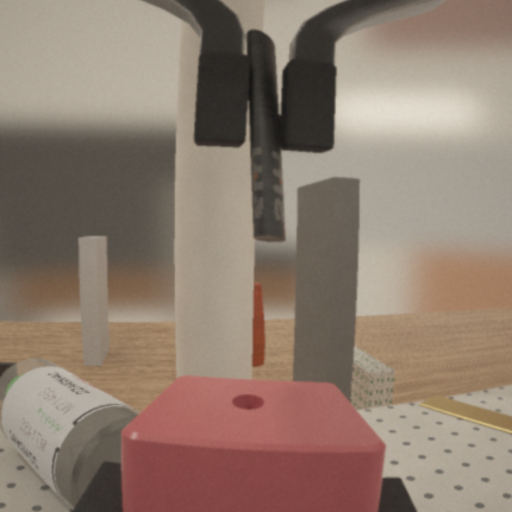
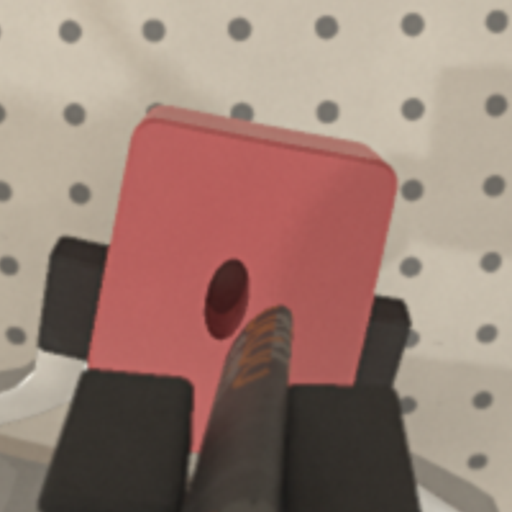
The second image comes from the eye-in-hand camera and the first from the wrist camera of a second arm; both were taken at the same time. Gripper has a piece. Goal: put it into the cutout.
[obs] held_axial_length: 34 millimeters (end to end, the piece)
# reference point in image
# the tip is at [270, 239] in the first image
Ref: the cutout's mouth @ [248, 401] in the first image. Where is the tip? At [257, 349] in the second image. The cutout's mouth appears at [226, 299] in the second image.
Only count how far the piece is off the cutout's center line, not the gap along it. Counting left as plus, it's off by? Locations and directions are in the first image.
-2.0 mm
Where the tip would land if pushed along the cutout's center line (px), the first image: [261, 397]

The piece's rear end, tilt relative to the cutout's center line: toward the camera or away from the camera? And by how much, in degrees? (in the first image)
0 degrees
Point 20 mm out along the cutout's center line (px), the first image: [255, 263]
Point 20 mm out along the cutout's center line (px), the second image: [226, 363]
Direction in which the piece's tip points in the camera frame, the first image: [0.04, 1.00, -0.05]
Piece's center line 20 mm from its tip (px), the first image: [264, 116]

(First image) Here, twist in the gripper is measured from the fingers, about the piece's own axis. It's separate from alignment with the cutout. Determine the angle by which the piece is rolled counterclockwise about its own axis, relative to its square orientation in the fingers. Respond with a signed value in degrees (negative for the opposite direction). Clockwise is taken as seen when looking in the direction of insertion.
-29
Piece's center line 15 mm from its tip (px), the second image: [244, 418]

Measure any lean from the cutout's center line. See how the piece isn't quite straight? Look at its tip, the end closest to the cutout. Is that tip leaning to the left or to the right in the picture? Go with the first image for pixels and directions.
Right

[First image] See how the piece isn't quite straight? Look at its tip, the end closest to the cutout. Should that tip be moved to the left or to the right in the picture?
Left

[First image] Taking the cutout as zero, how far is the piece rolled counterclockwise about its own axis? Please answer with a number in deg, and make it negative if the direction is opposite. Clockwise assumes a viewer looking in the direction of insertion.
-21

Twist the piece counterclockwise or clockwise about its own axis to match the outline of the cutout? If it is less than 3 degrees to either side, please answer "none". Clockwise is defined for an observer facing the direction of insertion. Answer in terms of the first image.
Counterclockwise
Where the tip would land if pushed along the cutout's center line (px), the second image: [251, 275]

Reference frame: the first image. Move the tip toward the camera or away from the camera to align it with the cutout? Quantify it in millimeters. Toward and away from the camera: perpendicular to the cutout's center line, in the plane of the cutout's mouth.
3.3 mm toward

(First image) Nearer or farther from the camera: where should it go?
nearer
